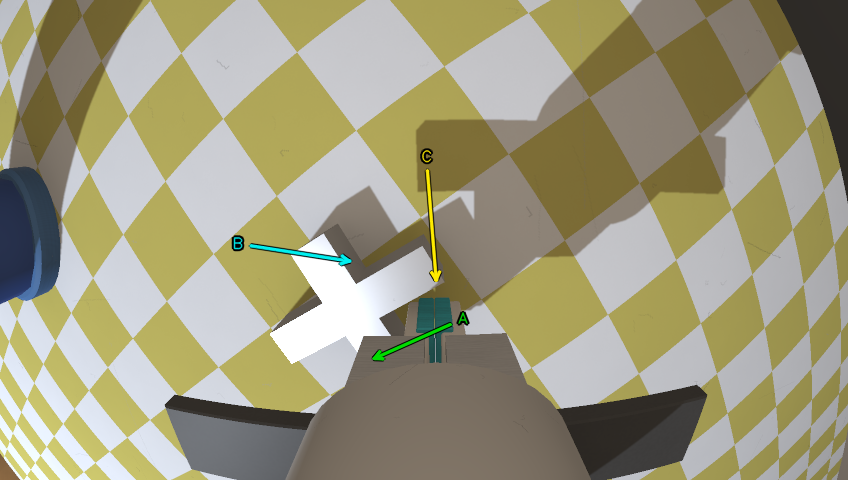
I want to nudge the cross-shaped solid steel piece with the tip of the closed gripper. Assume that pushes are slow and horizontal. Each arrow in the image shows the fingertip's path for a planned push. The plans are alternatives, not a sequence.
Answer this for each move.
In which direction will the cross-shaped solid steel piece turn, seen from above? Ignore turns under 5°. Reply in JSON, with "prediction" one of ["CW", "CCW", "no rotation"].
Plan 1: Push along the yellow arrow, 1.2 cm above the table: {"prediction": "CW"}
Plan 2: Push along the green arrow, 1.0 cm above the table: {"prediction": "CW"}
